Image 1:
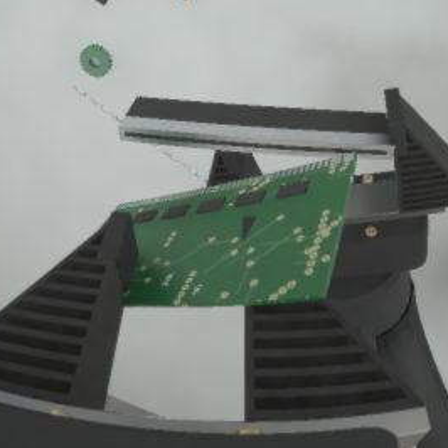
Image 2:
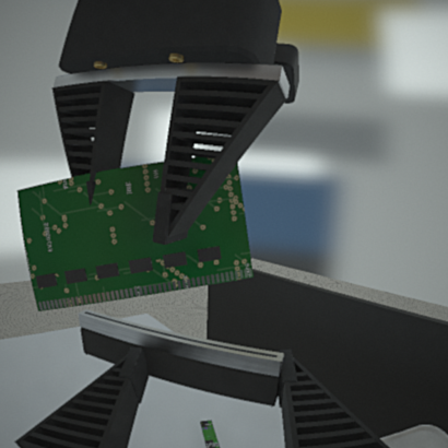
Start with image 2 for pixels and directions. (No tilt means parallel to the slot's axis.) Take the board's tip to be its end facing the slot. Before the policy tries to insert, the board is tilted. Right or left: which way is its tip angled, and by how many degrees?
Right, 10 degrees
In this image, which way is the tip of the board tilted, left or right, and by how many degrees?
Right, 10 degrees
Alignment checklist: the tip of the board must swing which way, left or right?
left
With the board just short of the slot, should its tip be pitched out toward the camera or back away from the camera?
Back away from the camera
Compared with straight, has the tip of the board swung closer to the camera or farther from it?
closer
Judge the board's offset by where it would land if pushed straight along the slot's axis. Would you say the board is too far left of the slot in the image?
Yes
